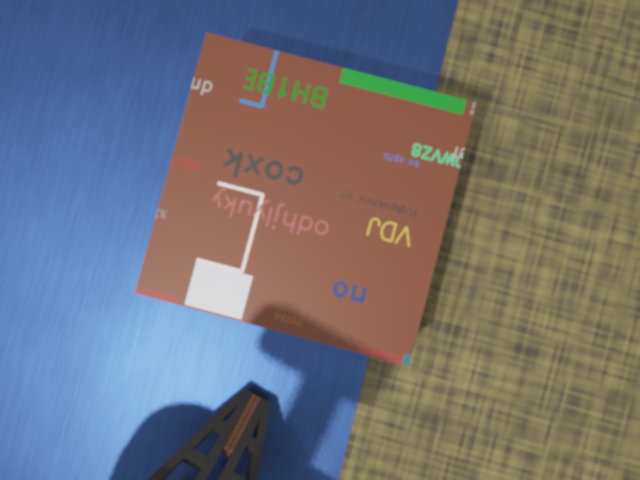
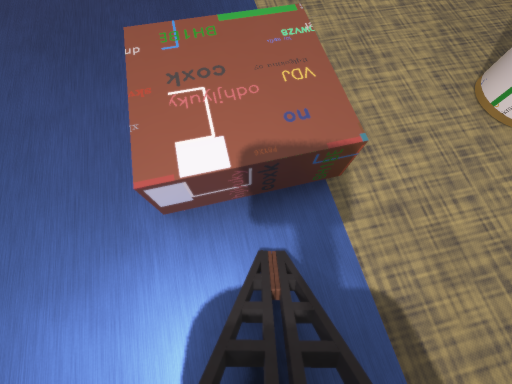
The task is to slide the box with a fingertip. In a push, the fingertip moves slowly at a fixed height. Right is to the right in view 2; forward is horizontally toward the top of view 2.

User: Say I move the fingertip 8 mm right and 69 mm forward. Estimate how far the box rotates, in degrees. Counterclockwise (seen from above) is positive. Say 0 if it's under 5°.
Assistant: 17
